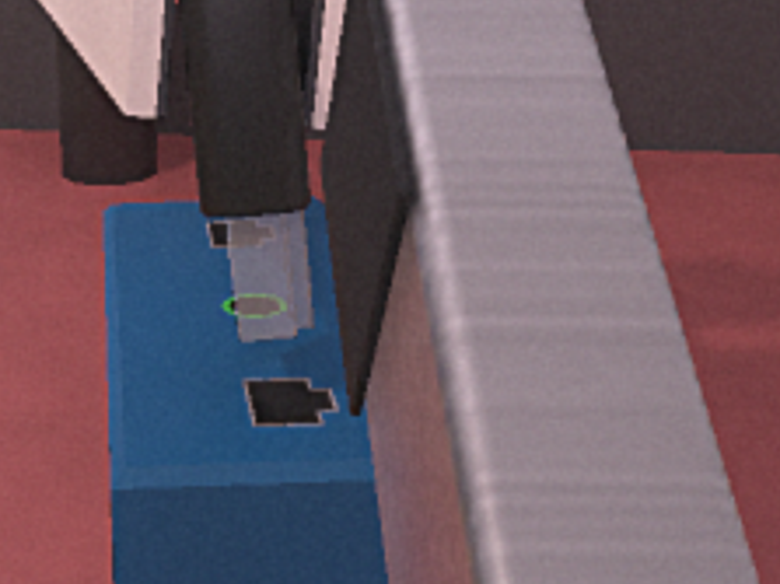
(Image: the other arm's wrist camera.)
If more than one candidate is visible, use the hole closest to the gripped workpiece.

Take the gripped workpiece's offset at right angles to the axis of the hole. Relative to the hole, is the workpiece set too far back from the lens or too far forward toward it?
Too far back from the lens, 2.9 mm.
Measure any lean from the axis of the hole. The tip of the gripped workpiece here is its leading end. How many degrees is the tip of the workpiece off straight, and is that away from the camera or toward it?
6.0°, toward the camera
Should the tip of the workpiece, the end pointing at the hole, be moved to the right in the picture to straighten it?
No
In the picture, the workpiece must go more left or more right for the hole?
More right
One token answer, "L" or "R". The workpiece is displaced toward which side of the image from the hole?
L
